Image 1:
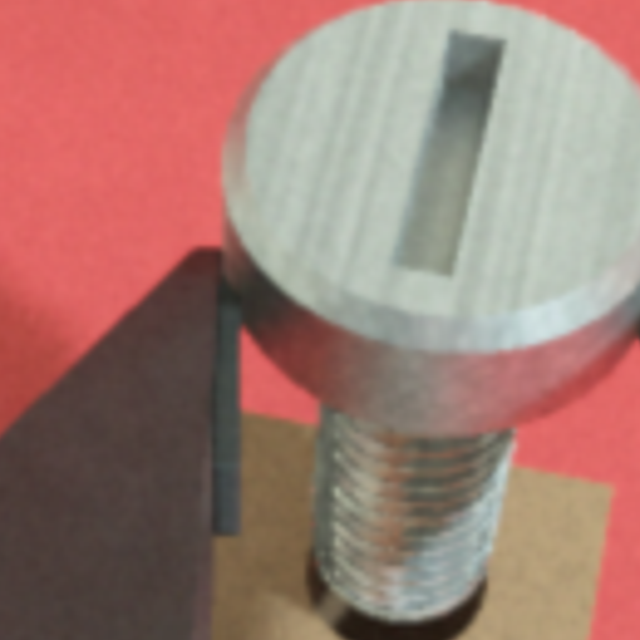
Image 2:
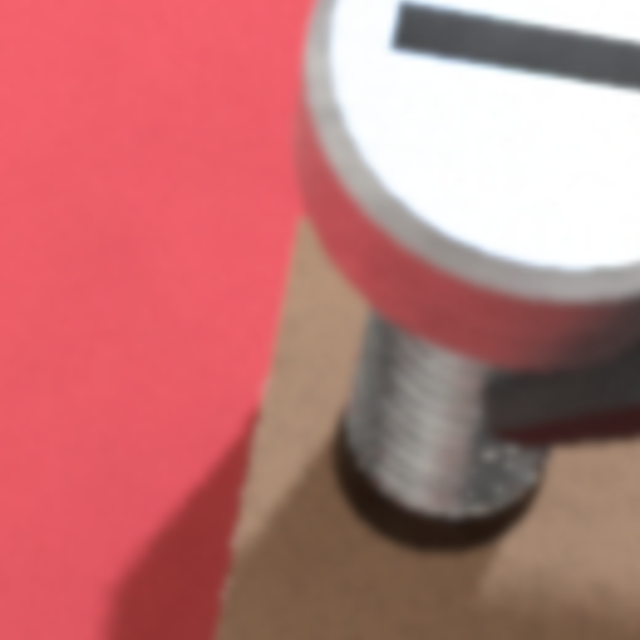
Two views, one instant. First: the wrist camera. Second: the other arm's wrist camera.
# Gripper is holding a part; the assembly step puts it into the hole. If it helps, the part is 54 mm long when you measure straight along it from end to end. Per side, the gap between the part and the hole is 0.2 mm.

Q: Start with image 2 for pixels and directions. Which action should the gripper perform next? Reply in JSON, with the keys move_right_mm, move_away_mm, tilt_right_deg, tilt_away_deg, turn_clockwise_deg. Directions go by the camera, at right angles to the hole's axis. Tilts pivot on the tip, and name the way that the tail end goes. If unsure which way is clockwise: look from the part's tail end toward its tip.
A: {"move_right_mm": -0.1, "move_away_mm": -0.1, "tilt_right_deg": 0, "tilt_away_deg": 0, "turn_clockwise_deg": 0}
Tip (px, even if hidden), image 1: x=400, y=543
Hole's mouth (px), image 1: x=396, y=574
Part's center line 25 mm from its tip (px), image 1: x=420, y=387
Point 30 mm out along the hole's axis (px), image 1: x=419, y=394
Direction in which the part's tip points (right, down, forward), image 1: [0.00, 0.58, 0.81]
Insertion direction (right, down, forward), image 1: [0.00, 0.58, 0.81]
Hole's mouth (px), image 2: x=438, y=454
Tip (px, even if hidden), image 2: x=450, y=421
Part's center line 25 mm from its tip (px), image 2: x=497, y=272
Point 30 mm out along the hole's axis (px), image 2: x=493, y=280
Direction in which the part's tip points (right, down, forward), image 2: [0.02, 0.31, 0.95]
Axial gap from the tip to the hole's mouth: 6 mm
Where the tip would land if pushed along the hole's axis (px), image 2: x=440, y=454
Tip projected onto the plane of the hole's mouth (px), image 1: x=396, y=576
